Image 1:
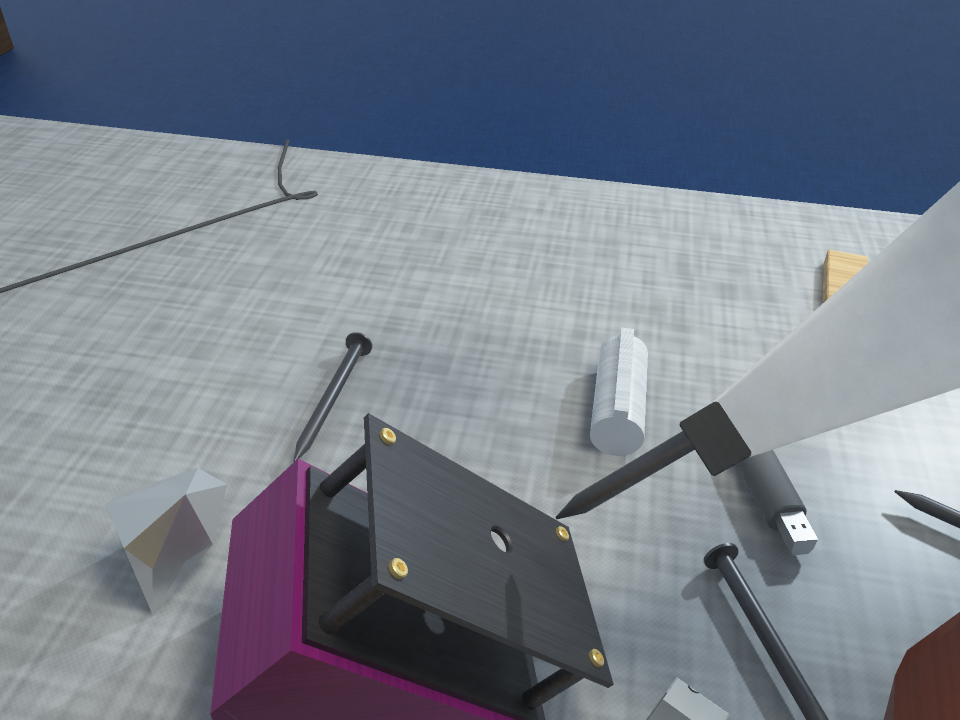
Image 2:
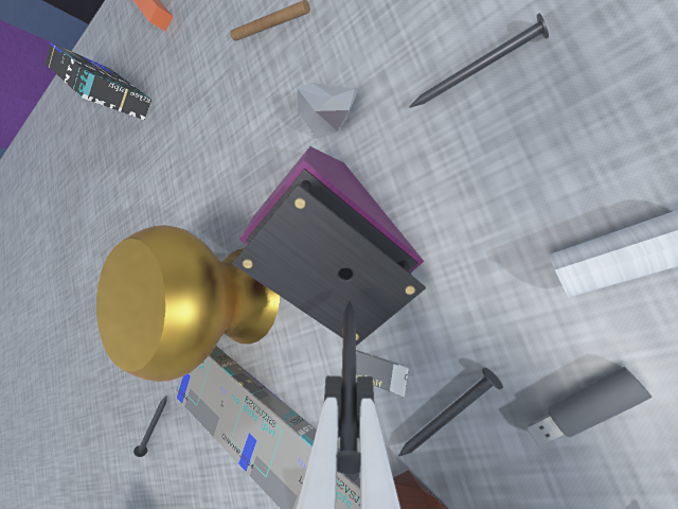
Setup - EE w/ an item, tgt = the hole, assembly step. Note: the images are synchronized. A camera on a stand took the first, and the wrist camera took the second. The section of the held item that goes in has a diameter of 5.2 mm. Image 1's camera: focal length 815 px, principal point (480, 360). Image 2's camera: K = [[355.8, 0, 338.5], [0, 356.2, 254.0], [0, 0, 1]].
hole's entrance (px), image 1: (501, 539)
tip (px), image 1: (556, 518)
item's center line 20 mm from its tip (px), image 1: (619, 480)
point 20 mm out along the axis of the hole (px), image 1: (557, 497)
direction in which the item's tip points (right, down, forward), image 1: [-0.74, 0.54, 0.40]
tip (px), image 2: (349, 301)
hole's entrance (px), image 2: (345, 274)
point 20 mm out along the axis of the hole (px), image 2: (345, 300)
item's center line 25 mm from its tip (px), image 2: (349, 345)
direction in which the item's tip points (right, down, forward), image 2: [0.03, -0.57, 0.82]
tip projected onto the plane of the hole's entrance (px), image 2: (349, 281)
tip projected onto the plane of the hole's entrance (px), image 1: (513, 549)
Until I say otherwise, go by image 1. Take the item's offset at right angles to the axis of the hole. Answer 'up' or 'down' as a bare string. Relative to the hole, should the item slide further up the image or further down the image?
up
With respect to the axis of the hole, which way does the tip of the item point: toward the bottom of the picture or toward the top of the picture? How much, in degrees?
5.2° up
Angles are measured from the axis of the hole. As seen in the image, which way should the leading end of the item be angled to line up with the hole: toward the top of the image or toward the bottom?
bottom
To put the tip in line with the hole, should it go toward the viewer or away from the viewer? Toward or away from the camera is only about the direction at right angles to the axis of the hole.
toward
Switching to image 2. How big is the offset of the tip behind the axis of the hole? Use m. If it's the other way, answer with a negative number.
0.004
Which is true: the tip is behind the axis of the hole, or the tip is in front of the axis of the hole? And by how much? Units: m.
0.004 m behind
